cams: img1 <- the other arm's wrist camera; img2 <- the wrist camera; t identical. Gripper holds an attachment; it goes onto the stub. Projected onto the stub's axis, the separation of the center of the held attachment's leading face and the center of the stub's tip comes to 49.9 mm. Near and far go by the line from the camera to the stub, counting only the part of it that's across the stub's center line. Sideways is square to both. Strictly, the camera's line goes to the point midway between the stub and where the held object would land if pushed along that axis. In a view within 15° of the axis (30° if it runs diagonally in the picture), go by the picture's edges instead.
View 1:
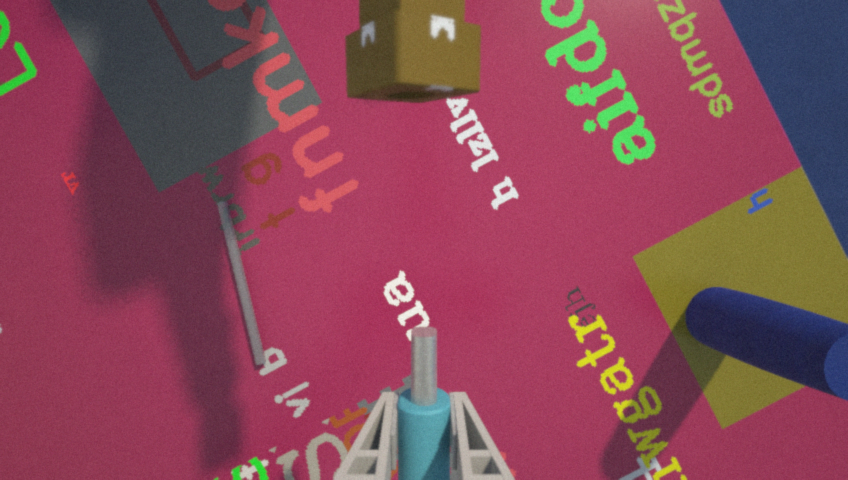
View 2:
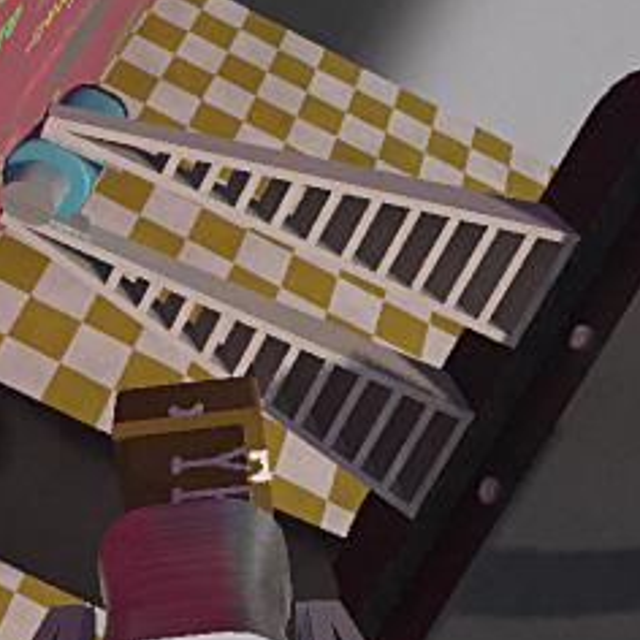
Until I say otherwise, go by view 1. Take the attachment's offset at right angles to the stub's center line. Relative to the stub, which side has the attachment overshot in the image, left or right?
Left
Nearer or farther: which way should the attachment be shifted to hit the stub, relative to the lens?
Farther
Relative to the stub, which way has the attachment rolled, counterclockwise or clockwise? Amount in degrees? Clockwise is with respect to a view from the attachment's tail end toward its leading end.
Counterclockwise, 33°
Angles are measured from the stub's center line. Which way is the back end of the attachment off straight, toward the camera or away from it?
Toward the camera, by 4°.
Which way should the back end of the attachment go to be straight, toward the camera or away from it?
Away from the camera, by 4°.
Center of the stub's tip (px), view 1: (423, 331)
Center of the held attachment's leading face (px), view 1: (410, 95)
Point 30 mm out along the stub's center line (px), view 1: (423, 210)
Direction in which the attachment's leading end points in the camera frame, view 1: [0.00, 0.99, 0.17]
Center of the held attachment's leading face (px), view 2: (192, 436)
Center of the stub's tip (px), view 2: (27, 204)
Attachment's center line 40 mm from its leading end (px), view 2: (195, 623)
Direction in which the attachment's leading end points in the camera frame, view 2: [-0.01, -0.25, 0.97]
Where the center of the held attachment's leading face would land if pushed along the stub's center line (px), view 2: (210, 308)
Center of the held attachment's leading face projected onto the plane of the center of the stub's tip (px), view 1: (411, 390)
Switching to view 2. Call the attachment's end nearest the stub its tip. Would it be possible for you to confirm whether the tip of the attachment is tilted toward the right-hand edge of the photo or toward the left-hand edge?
It is tilted toward the left-hand edge.
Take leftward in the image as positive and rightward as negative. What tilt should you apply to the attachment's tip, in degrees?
-4°
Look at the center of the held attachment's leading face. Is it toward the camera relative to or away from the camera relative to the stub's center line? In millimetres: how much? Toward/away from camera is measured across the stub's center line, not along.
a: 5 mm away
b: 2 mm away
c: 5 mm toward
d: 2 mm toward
a
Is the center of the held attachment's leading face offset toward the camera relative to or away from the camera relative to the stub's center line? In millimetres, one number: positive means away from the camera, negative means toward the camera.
5
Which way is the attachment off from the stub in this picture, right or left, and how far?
Right, 35 mm
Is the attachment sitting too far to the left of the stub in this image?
No
